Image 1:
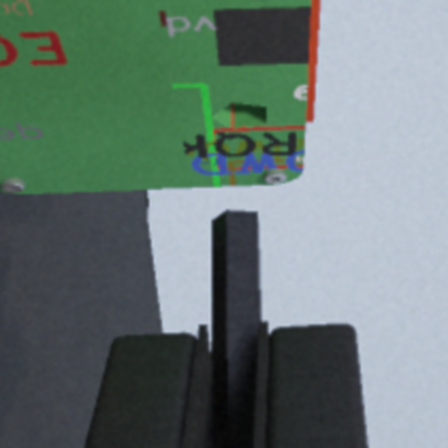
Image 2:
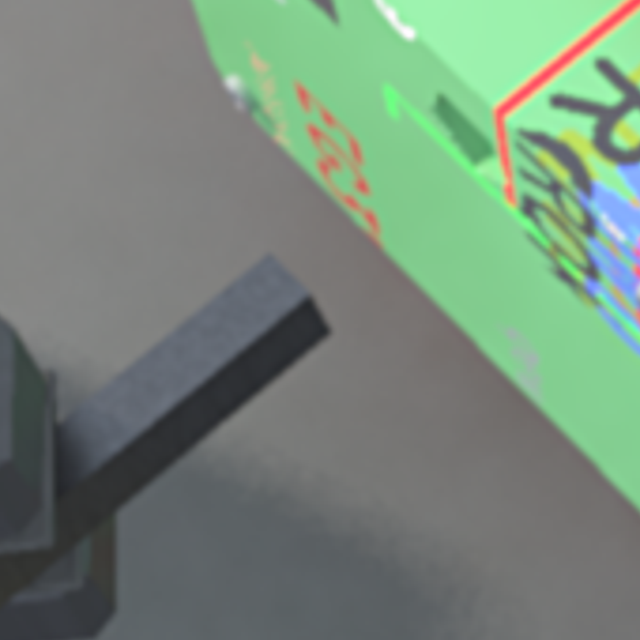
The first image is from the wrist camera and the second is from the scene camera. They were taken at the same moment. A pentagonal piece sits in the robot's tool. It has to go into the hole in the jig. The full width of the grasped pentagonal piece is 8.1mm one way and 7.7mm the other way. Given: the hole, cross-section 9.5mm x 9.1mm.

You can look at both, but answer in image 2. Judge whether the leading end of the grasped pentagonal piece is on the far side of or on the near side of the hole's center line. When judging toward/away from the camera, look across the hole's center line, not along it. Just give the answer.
far side
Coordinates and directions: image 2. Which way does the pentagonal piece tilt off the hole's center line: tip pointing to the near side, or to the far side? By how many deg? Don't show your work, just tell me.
0 degrees
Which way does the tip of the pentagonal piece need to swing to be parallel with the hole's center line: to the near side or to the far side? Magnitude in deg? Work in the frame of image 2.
0 degrees
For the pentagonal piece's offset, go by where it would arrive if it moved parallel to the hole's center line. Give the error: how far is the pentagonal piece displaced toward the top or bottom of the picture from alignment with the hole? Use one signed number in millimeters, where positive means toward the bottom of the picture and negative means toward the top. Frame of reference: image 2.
+0.8 mm
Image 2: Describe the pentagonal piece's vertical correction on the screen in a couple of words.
Move it up
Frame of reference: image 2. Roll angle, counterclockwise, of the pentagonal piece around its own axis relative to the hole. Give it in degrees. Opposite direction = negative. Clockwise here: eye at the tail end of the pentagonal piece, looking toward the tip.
3
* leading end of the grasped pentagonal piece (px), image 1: [237, 218]
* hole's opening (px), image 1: [242, 116]
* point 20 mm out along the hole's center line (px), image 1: [244, 227]
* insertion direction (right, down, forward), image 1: [-0.05, -0.85, 0.52]
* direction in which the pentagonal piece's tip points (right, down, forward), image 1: [-0.05, -0.85, 0.52]
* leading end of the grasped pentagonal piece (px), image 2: [297, 292]
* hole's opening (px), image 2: [468, 140]
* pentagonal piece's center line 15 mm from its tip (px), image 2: [148, 414]
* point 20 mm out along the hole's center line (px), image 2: [277, 296]
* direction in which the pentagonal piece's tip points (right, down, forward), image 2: [0.73, -0.61, 0.29]
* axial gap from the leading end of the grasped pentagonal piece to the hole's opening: 18.4 mm
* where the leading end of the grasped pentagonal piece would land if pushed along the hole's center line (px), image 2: [472, 149]
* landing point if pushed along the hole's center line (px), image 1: [236, 117]
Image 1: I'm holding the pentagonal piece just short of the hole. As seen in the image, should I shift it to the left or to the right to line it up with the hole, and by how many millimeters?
To the right, 1.0 mm
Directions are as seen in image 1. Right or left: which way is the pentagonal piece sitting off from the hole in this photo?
left
